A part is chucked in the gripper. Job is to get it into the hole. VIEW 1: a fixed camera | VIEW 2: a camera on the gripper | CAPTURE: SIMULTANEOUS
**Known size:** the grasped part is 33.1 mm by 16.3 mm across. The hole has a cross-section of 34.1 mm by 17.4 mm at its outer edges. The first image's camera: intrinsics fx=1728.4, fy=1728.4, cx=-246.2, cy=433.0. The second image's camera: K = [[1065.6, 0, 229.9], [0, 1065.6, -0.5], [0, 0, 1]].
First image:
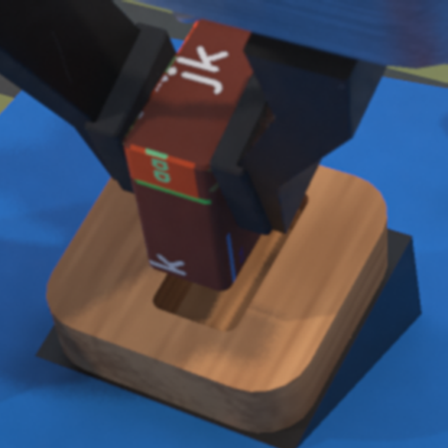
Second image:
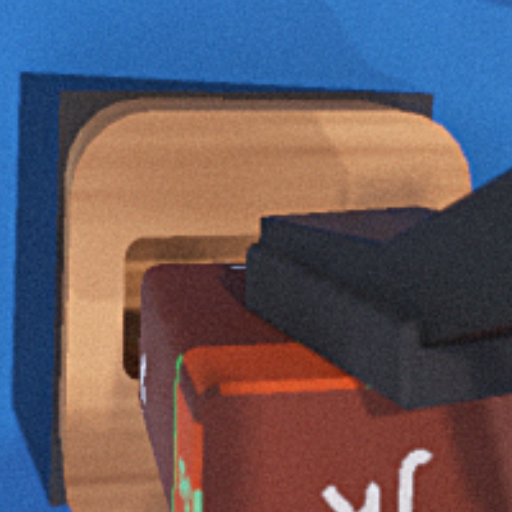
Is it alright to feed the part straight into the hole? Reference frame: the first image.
Yes. It's lined up and straight, so slide it straight in.
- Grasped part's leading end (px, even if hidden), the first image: (227, 212)
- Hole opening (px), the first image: (230, 249)
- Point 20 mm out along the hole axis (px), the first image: (221, 188)
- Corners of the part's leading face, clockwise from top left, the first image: (228, 135), (304, 157), (225, 292), (150, 266)
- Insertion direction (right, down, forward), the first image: [0.31, 0.47, 0.83]
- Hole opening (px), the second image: (262, 305)
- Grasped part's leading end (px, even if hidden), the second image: (288, 333)
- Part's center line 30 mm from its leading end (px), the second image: (374, 443)
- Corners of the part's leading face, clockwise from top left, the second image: (146, 268), (425, 262), (422, 395), (143, 408)
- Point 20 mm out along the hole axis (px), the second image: (304, 358)
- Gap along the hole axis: 12.8 mm
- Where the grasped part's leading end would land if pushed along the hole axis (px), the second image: (262, 301)
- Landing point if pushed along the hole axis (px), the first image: (232, 250)
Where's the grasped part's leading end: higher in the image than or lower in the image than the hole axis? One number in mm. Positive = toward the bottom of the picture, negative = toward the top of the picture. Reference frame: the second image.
-0.4
